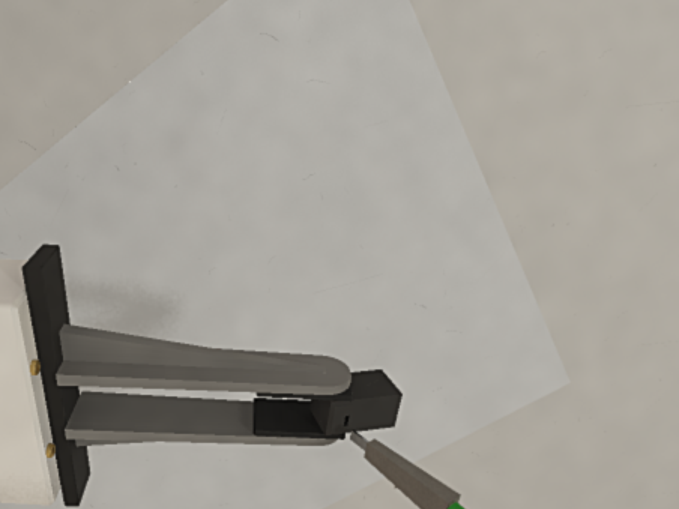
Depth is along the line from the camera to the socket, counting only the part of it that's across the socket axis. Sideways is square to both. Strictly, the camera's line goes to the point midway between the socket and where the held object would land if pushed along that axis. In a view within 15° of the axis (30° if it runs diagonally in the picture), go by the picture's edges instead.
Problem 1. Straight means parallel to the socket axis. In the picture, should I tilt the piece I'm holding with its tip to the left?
No
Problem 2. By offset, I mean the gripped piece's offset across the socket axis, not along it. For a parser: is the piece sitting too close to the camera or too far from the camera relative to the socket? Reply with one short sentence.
It is too far from the camera.
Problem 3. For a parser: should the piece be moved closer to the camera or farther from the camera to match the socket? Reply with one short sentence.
It should be moved closer to the camera.
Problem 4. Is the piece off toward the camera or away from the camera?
away from the camera
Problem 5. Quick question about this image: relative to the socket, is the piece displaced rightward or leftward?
It's displaced leftward.
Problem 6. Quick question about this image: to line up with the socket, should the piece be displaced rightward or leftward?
It should be displaced rightward.
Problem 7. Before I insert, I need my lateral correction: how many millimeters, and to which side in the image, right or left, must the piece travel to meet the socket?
1.0 mm, right
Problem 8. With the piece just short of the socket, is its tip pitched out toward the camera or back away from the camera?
Out toward the camera
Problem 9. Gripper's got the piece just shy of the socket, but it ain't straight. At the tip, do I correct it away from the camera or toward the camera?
Away
